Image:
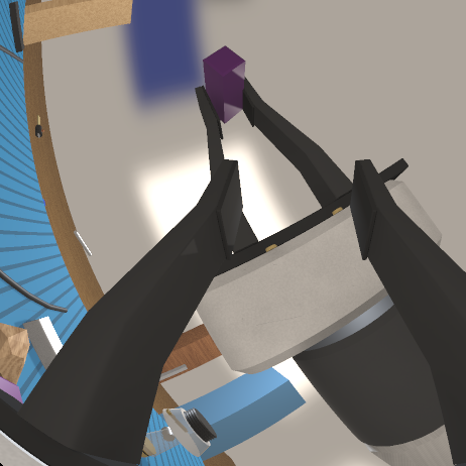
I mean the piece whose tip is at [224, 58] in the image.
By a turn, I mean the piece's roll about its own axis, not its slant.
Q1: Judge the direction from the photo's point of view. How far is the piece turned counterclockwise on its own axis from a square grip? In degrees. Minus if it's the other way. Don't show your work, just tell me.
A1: 20.5

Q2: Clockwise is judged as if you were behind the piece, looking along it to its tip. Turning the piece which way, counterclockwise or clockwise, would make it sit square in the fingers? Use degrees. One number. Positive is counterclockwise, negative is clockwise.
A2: 20.5

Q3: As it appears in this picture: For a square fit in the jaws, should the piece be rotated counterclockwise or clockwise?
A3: clockwise
